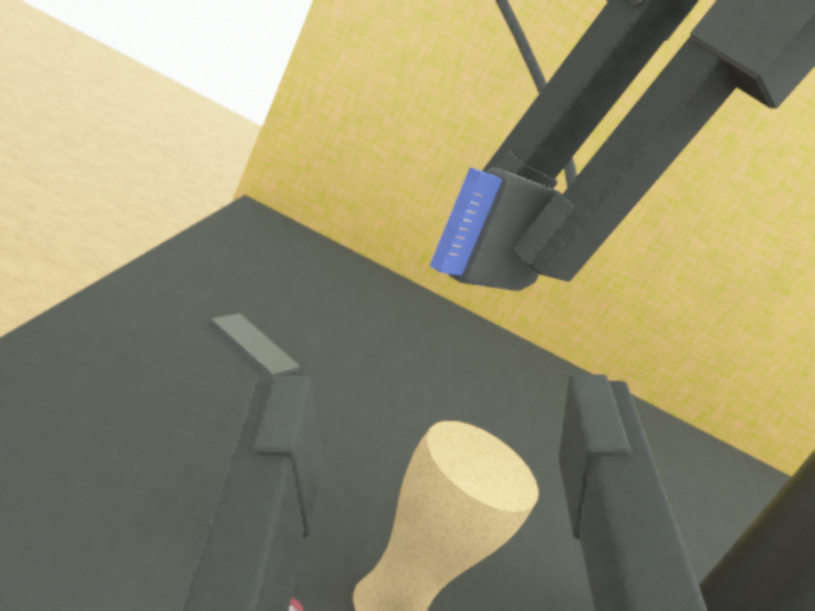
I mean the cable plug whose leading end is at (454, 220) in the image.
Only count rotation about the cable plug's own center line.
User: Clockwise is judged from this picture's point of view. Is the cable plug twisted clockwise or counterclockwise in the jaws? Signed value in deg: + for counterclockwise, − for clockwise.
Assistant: 15
